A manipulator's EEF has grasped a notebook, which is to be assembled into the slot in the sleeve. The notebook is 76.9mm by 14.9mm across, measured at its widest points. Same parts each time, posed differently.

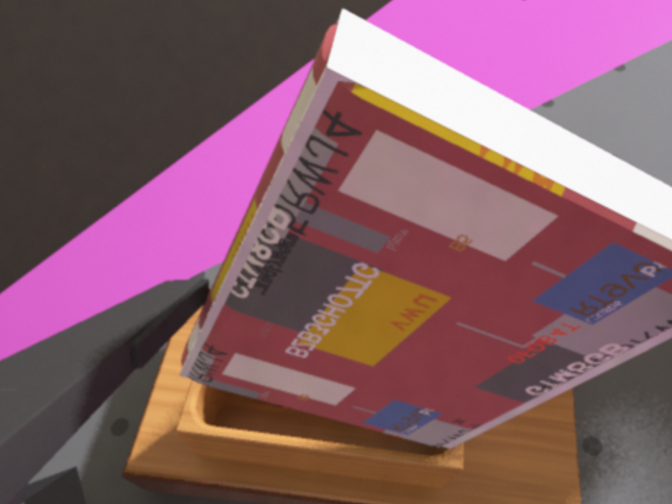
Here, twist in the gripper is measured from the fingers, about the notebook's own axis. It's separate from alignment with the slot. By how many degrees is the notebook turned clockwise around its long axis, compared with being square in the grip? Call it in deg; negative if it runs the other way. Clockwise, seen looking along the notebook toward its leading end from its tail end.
2

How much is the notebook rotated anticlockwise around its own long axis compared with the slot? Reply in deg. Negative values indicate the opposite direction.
0

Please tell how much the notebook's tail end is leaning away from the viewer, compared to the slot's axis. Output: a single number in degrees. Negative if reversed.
5

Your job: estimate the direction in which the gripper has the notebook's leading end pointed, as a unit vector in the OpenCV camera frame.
[-0.47, 0.51, 0.72]

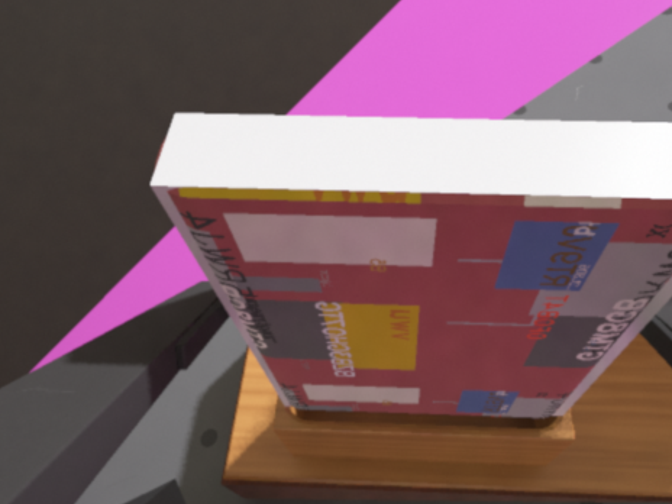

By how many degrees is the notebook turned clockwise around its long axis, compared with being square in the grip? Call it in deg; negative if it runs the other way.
0

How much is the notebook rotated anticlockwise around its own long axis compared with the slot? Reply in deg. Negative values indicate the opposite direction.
0

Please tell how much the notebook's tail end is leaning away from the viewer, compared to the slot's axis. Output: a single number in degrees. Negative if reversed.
0

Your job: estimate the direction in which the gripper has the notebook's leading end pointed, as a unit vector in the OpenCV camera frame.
[0.01, 0.51, 0.86]

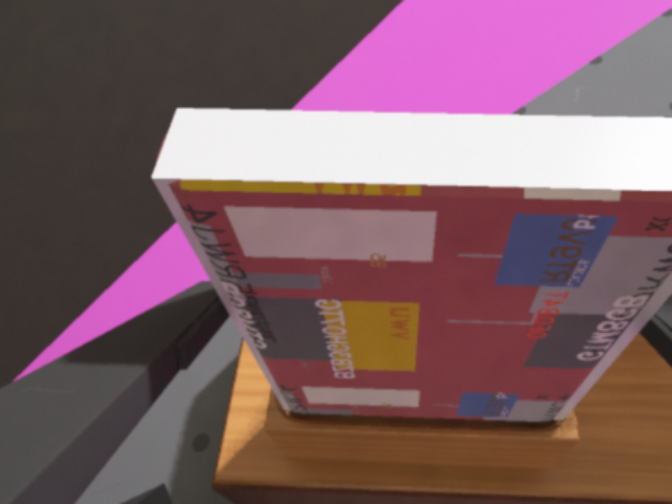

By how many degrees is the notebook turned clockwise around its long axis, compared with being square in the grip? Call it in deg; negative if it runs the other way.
0

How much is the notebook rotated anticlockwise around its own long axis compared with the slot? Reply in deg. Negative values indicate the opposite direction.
0

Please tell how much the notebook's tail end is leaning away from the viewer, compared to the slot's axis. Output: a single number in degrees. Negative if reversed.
0

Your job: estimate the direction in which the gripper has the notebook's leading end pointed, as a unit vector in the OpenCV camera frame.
[0.01, 0.53, 0.85]

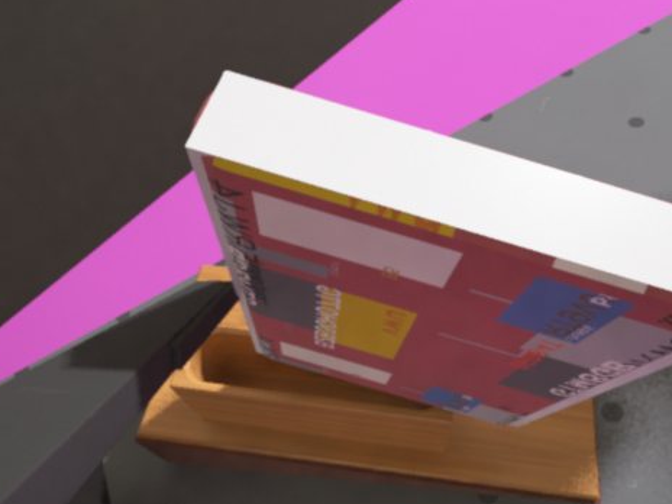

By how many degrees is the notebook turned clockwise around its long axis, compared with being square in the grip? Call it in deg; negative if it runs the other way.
12

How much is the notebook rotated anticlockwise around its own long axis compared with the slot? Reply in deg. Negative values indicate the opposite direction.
-6

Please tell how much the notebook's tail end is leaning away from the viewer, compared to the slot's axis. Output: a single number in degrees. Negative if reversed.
-10

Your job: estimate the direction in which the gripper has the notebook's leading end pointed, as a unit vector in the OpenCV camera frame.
[-0.14, 0.40, 0.90]

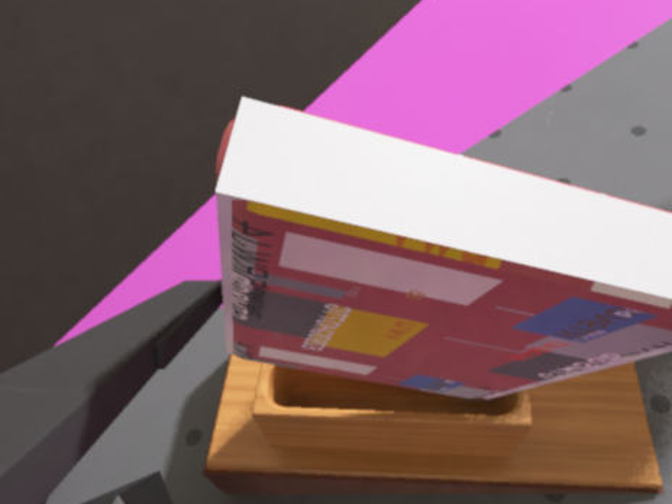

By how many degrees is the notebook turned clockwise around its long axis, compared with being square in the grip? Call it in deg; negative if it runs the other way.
5

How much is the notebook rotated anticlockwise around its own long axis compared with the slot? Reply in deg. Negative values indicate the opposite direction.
-3

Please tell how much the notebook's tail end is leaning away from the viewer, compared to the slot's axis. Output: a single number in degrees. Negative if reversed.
-15

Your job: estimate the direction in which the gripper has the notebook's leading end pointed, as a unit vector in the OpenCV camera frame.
[-0.27, 0.33, 0.91]
